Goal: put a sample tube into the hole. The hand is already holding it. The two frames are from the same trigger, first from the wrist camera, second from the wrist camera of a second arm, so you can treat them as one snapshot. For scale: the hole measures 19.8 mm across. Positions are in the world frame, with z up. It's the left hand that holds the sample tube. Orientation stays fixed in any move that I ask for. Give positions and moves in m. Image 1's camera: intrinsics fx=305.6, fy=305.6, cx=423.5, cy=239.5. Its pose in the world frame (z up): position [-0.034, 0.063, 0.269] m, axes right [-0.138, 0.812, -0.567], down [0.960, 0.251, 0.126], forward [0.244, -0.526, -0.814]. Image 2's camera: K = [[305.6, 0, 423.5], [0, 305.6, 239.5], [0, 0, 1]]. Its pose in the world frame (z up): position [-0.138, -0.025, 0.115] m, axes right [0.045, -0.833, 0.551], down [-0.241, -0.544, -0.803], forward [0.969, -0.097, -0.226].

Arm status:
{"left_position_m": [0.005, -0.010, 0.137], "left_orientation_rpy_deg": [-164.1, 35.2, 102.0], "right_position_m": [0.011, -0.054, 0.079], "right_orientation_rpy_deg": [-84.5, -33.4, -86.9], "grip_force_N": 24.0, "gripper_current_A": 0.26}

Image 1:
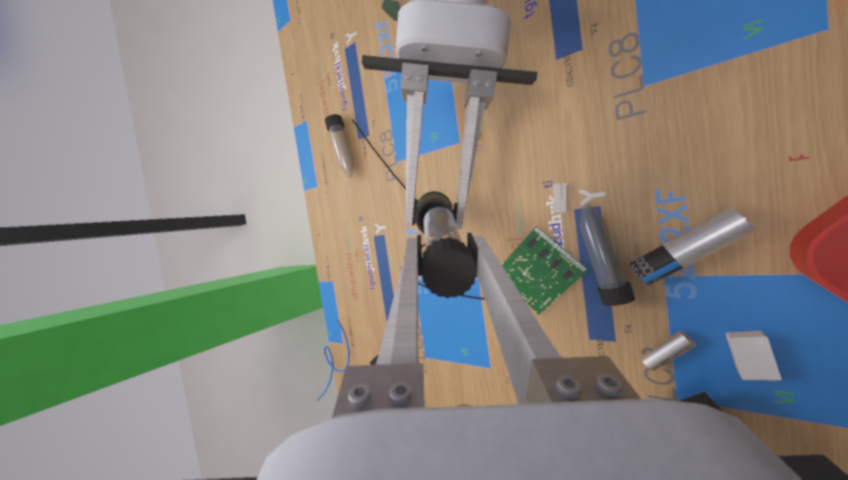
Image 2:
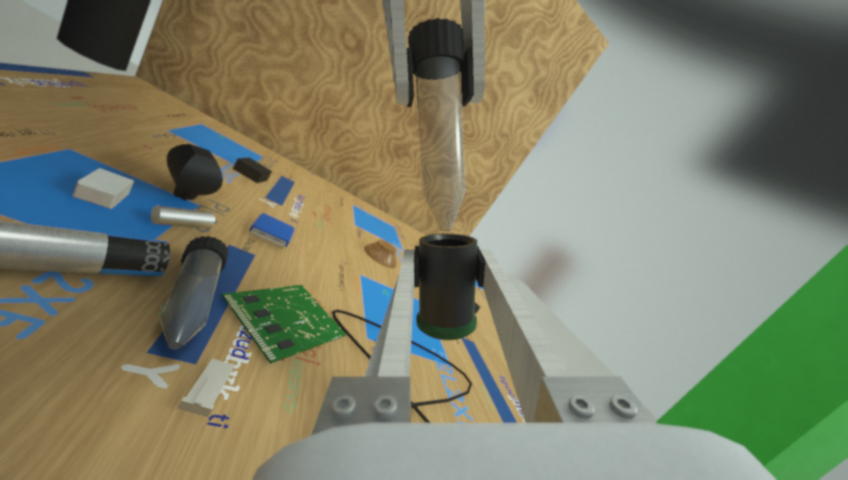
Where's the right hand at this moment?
[0.011, -0.054, 0.079]
